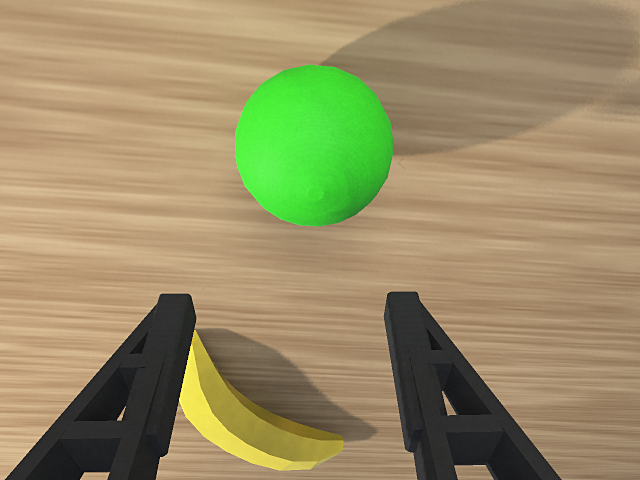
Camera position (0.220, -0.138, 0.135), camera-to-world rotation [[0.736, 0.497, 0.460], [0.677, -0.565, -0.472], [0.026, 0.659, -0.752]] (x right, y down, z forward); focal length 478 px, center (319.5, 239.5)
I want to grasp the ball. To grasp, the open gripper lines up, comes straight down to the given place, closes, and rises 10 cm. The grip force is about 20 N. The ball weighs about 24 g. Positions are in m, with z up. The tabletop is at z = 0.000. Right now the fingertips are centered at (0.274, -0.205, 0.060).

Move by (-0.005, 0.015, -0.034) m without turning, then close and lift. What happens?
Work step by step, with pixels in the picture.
Open fingertips: (231, 173) and (397, 173)
Their height above the table: 0.025 m
Way in: clear.
The fingers overlap it by 0.017 m from their tips.
Width at the pads: 0.040 m
Once gripped, the pads press on it about 15° from head-on.
Weight: about 24 g
Center of mass: (314, 147), 0.005 m horizontally from the middle of where it's gripped
The pads can hold that.
Answer: It's held firmly, and lifts cleanly.
